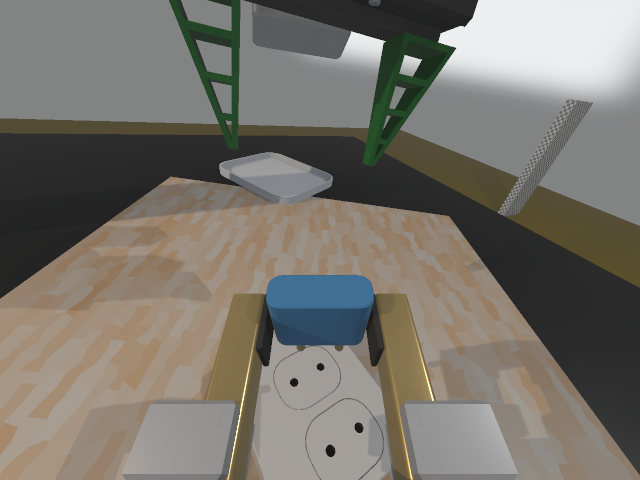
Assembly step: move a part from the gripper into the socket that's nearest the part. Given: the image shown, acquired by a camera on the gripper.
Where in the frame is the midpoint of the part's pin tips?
(319, 347)

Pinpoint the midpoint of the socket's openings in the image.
(307, 374)

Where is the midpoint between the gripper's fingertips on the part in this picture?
(319, 304)

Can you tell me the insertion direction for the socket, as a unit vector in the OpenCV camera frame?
[-0.13, 0.80, 0.58]

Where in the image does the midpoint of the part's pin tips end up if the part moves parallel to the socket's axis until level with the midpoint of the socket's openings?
(310, 386)

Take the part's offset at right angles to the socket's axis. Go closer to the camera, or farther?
Farther.

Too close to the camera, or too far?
Too close.

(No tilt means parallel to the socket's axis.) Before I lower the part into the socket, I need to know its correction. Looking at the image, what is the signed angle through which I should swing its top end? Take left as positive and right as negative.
-6°

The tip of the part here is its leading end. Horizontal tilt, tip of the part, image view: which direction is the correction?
Left

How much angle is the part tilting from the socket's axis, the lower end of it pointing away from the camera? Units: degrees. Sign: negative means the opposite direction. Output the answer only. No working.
10

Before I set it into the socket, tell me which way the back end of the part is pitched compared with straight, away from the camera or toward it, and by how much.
Toward the camera by 10°

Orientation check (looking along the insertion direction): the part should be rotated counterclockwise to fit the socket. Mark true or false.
True

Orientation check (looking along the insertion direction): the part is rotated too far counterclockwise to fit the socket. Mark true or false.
False

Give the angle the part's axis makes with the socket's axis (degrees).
12°
